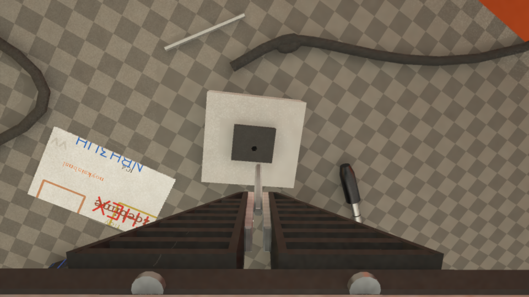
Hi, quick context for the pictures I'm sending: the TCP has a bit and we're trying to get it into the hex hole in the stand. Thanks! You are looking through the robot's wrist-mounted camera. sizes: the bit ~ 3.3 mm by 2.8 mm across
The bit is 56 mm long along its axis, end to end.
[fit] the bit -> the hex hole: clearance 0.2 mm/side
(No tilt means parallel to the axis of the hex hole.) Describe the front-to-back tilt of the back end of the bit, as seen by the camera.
Leaning toward the camera
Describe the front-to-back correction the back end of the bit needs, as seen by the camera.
Leaning away from the camera
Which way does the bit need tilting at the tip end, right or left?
Left
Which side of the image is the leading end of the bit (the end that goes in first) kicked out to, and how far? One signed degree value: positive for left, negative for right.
-4°
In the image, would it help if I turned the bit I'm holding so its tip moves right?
No
